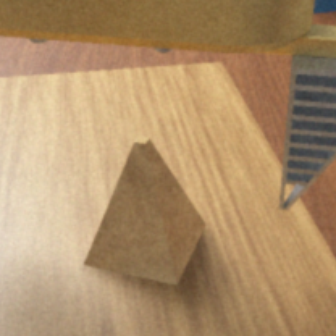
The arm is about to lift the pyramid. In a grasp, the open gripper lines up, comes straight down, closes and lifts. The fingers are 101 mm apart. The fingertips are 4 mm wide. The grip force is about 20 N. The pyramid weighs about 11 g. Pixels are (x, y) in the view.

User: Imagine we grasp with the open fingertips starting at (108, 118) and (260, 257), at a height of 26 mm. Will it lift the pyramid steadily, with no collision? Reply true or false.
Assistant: false
